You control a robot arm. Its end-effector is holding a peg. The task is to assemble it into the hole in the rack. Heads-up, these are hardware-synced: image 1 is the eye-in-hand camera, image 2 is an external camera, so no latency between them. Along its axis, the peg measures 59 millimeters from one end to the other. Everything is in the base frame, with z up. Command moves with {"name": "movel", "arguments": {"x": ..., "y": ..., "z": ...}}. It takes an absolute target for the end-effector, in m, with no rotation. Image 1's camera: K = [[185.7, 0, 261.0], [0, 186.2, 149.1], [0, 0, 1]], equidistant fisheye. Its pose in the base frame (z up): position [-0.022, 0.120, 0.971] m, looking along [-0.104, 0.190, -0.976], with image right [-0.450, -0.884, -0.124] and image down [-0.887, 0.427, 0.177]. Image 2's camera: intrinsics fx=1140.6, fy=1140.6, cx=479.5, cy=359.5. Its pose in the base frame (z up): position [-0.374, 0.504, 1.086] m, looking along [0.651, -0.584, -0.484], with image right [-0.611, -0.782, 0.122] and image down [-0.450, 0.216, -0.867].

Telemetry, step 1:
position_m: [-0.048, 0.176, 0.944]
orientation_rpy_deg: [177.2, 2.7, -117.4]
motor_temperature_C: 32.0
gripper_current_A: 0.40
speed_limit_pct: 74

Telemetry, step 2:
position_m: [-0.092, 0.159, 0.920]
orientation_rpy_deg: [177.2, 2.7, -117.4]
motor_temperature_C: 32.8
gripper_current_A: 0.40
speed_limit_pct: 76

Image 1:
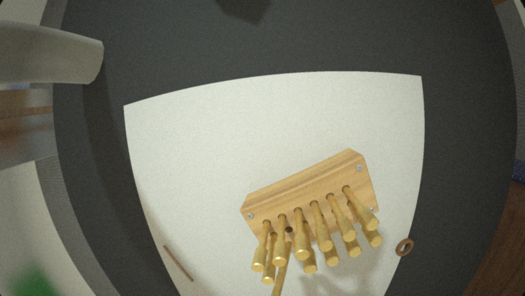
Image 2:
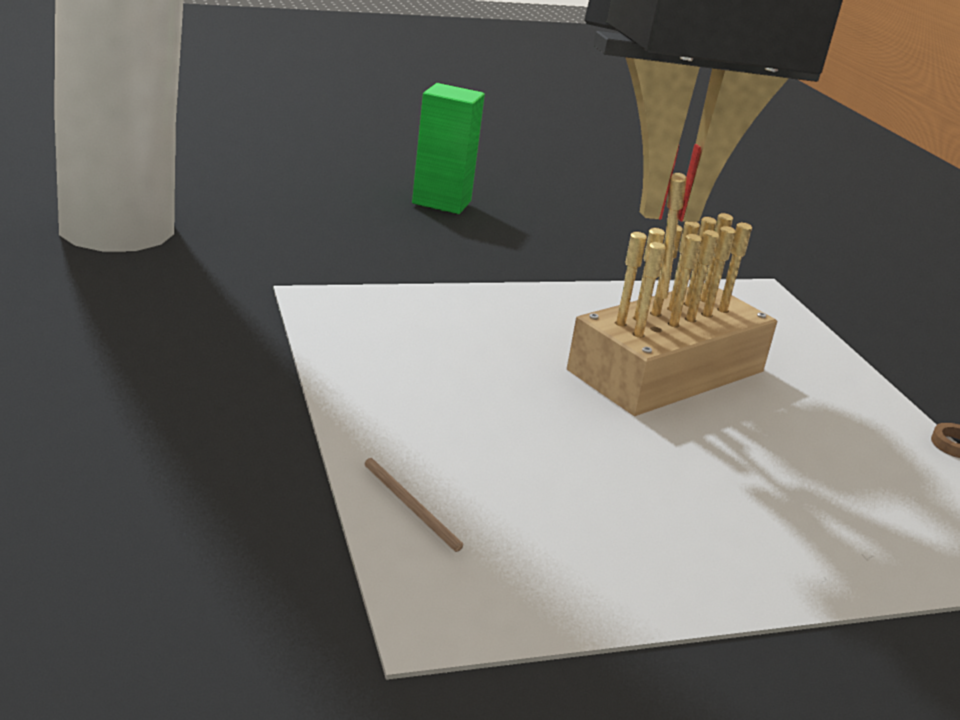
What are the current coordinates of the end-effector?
[-0.092, 0.159, 0.920]
